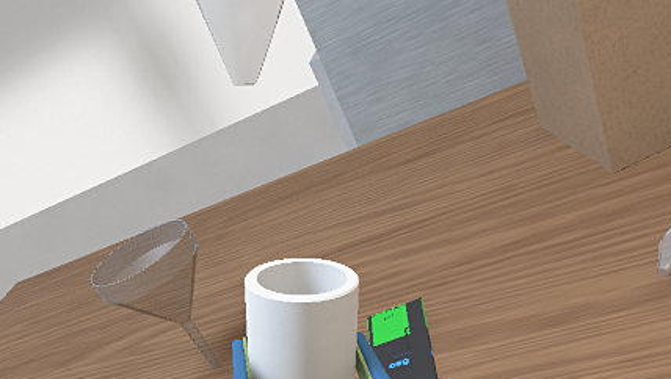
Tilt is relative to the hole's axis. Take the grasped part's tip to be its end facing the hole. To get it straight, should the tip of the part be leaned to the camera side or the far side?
Lean it 3° to the far side.
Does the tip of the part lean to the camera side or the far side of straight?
It leans to the camera side, by 3°.
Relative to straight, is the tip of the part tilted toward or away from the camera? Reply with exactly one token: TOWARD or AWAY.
TOWARD
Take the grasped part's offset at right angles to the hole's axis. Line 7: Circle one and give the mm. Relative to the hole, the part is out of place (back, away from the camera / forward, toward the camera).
Forward, toward the camera, 11.7 mm
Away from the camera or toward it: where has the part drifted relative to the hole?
Toward it
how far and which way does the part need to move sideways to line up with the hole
9.6 mm right
